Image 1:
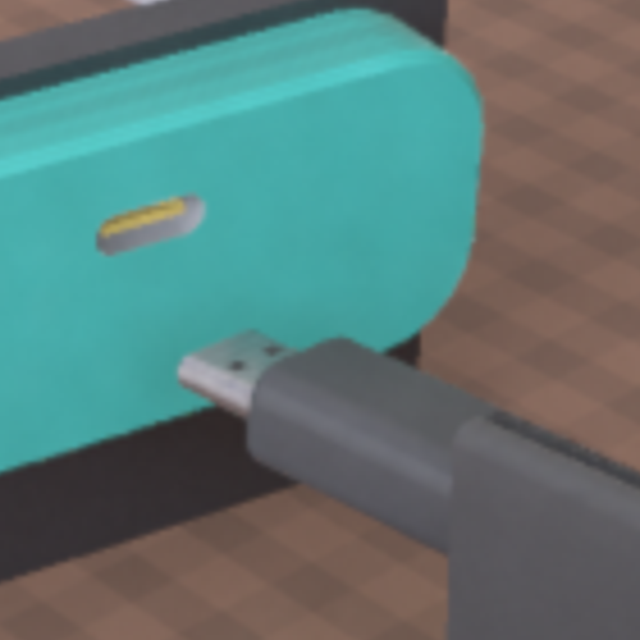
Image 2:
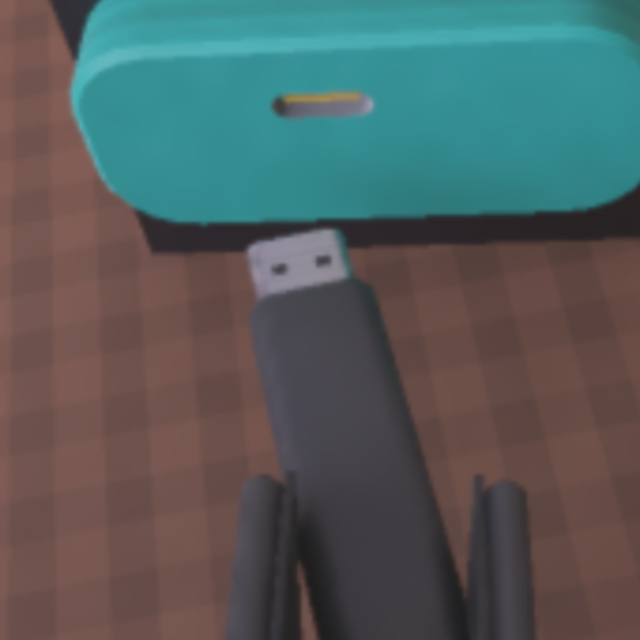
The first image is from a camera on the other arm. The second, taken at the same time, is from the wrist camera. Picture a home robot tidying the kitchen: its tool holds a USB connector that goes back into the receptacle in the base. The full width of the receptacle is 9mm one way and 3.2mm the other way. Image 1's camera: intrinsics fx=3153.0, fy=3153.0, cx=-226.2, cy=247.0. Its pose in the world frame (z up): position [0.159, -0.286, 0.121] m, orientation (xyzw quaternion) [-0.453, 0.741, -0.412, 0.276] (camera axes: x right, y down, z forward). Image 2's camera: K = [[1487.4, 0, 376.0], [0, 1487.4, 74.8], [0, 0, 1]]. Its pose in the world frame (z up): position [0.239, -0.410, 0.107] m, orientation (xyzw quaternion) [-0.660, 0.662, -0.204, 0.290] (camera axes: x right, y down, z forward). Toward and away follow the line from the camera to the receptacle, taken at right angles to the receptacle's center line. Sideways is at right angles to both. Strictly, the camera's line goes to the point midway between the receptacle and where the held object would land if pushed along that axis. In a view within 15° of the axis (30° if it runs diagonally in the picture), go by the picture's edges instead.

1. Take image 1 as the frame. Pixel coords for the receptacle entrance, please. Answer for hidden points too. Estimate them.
(150, 224)

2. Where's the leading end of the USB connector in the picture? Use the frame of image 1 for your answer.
(215, 356)

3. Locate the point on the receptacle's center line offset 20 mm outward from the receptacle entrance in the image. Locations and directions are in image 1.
(312, 358)

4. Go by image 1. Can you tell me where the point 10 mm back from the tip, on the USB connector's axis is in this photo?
(331, 412)

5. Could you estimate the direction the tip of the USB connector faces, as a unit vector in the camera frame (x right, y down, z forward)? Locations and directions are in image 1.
[-0.67, -0.34, 0.66]

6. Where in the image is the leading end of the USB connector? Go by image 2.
(294, 242)

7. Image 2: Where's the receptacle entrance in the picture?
(321, 105)

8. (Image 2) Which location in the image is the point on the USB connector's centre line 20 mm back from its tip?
(347, 449)

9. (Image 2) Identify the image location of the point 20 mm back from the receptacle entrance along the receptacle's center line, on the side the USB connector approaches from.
(305, 300)

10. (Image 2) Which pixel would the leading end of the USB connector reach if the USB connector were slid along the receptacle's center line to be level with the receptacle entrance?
(304, 132)

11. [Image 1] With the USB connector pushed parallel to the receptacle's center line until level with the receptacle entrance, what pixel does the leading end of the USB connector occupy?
(123, 277)

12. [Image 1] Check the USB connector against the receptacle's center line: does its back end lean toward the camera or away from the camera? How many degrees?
11° away

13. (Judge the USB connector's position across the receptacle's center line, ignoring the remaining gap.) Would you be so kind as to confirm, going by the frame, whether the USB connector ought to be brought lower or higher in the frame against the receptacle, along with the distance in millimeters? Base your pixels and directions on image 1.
Higher, 4.1 mm

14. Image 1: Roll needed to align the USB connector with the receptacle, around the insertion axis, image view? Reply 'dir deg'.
ccw 7

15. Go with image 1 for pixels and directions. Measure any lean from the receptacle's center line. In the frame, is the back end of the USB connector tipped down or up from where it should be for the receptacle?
up

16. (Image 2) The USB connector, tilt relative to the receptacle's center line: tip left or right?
Left

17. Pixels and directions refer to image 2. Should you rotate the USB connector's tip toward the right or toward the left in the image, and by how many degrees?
Toward the right, 16°

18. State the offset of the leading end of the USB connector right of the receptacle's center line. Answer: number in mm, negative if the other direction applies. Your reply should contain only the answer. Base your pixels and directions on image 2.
-1.3

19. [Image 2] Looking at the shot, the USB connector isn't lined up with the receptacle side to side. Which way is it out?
Left
